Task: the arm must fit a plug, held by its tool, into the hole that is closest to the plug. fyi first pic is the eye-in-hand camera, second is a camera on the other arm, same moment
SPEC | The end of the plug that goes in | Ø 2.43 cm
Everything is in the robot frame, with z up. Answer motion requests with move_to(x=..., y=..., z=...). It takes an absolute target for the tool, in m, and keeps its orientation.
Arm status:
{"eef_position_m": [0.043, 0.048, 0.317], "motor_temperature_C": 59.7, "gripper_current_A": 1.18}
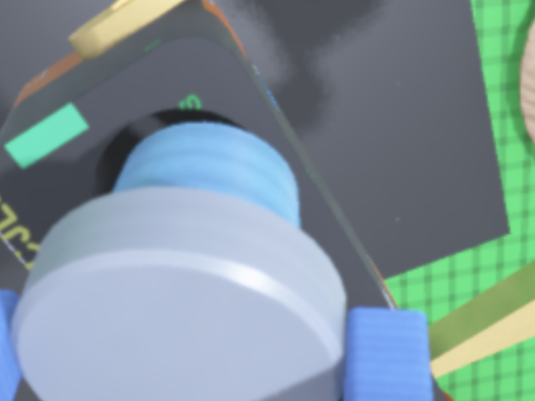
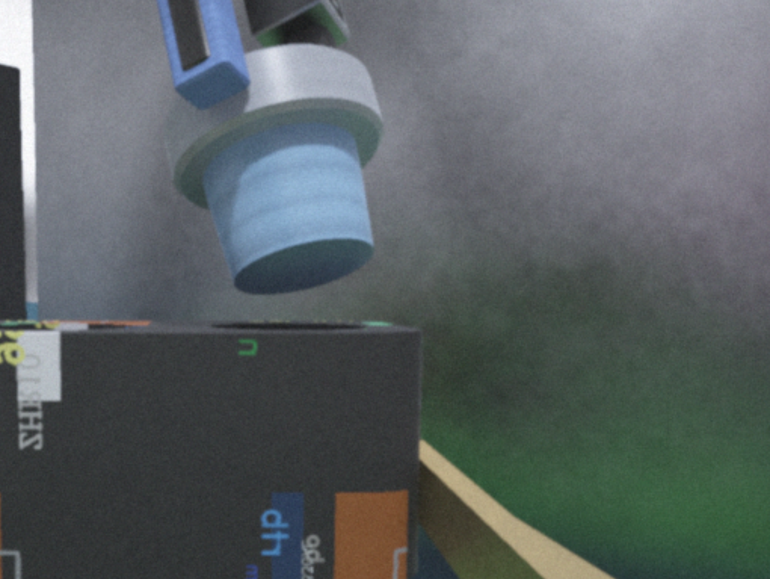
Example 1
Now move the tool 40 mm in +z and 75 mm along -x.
move_to(x=-0.032, y=0.048, z=0.357)
